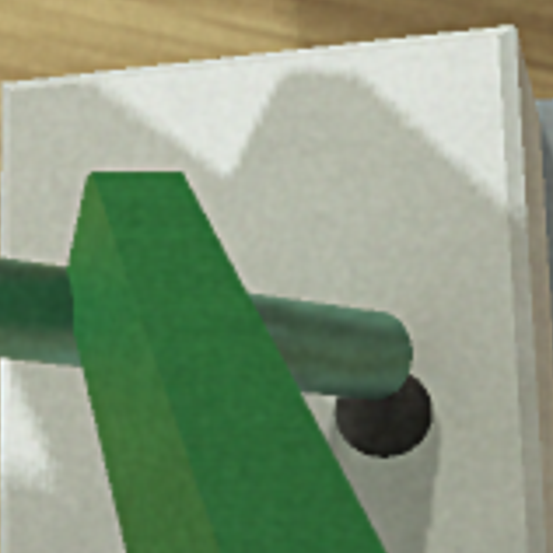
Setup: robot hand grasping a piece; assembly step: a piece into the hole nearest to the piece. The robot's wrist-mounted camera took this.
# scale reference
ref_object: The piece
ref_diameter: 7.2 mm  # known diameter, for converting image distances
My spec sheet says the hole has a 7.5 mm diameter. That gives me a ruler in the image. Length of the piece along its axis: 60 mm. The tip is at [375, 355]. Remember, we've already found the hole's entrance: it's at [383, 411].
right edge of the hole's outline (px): [432, 407]
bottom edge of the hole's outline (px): [388, 457]
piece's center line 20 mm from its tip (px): [193, 332]
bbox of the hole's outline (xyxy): [335, 366, 432, 457]
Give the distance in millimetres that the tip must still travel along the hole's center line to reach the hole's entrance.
Hard to tell from nearly end-on: probably 0 to 11 mm. A look from the side would help.
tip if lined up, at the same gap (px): [379, 407]
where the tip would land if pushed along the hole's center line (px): [379, 361]
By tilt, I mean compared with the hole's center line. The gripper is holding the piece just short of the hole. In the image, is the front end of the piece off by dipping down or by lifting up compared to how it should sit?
up
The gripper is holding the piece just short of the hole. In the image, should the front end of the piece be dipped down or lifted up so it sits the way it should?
down
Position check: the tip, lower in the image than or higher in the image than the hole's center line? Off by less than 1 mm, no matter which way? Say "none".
higher
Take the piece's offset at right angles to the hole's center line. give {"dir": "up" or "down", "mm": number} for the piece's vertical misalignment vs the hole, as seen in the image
{"dir": "up", "mm": 4.2}
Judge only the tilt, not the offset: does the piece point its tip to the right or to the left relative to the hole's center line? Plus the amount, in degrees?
right, 32°
